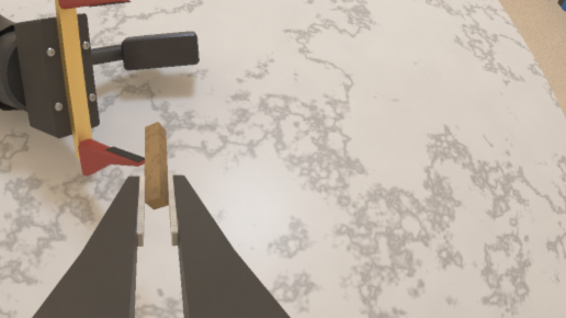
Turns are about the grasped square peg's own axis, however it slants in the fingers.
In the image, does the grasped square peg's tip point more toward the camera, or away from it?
away
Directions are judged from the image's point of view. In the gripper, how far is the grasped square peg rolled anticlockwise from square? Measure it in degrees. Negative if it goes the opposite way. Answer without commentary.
30
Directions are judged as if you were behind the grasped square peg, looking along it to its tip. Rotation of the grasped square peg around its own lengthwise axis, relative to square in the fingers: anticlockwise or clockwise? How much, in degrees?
anticlockwise, 30°
